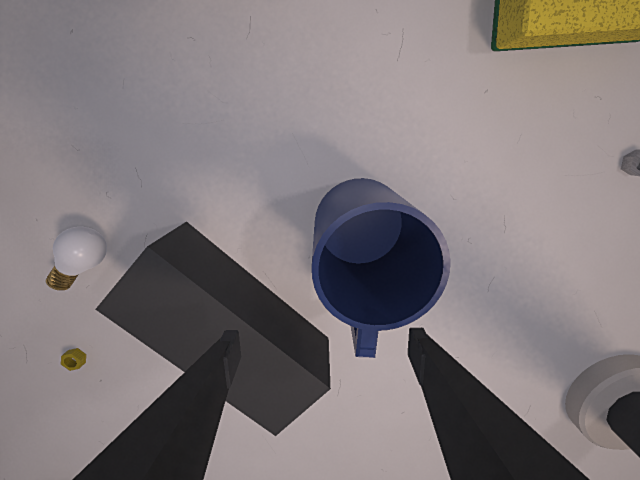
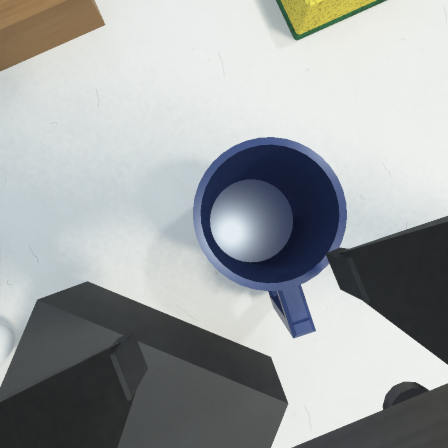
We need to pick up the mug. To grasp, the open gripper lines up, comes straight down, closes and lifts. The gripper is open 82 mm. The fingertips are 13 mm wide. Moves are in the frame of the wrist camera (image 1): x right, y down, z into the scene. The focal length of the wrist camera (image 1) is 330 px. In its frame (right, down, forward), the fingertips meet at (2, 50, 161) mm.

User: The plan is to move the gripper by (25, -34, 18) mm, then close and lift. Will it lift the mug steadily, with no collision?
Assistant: Yes

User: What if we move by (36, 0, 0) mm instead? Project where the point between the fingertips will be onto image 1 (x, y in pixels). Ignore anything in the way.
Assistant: (398, 342)

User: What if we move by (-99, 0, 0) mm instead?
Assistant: (121, 342)

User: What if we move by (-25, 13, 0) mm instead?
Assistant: (272, 368)

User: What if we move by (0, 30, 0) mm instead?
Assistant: (323, 404)
